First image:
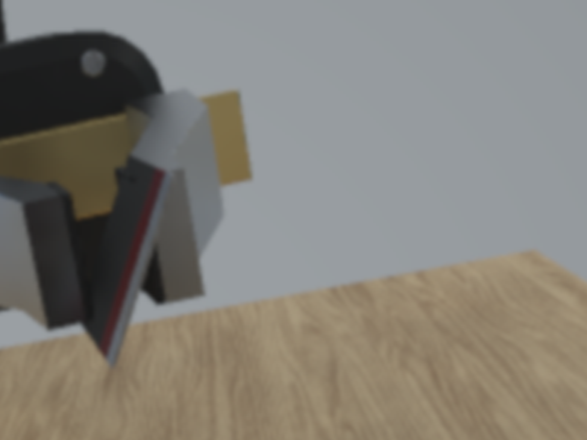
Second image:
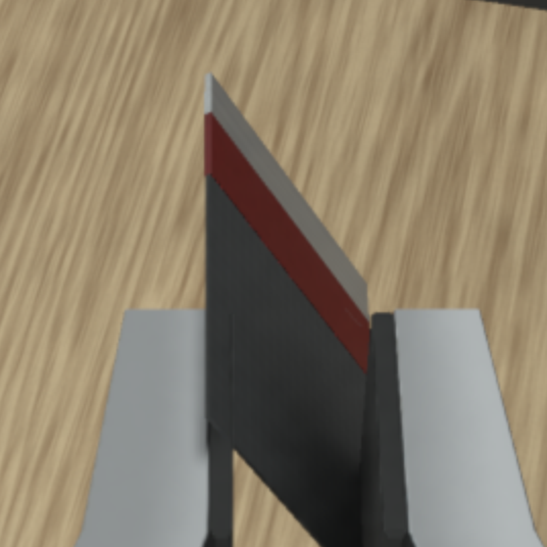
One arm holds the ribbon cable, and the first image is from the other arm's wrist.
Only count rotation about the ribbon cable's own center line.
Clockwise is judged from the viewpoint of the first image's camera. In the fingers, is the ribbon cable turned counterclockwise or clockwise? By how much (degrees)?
clockwise, 28°
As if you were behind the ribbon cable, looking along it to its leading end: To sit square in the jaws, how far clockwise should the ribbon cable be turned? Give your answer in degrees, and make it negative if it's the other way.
28
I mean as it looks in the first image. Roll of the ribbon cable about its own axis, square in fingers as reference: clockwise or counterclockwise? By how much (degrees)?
clockwise, 28°
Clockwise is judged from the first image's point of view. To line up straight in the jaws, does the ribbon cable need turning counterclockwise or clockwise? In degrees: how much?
counterclockwise, 28°
